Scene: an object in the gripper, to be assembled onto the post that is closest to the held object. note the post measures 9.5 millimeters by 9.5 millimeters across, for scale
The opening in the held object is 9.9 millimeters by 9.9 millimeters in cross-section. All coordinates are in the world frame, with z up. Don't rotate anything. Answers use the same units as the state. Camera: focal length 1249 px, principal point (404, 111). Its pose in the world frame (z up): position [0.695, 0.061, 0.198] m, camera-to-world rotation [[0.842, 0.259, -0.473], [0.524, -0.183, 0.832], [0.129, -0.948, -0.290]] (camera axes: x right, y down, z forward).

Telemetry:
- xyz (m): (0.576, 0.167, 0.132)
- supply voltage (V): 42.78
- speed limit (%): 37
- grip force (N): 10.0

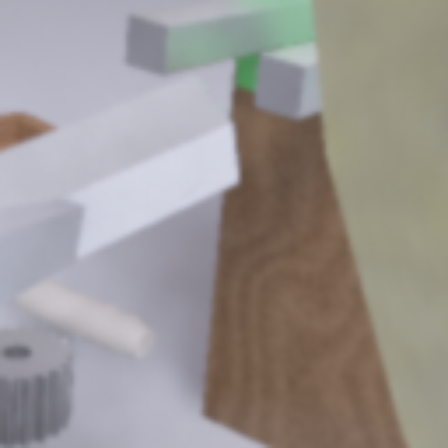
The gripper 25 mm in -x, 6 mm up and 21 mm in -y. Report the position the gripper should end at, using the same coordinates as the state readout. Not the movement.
(0.551, 0.146, 0.138)
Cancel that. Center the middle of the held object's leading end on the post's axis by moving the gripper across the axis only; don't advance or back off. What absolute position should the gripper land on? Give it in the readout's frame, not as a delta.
(0.568, 0.167, 0.132)
